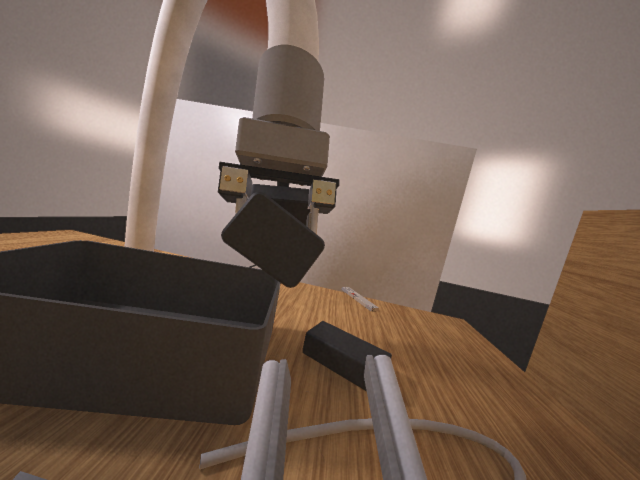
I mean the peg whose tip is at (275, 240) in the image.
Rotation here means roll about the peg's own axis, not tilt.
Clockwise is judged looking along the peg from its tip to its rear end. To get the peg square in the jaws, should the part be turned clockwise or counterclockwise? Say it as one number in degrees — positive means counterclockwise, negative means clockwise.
+32
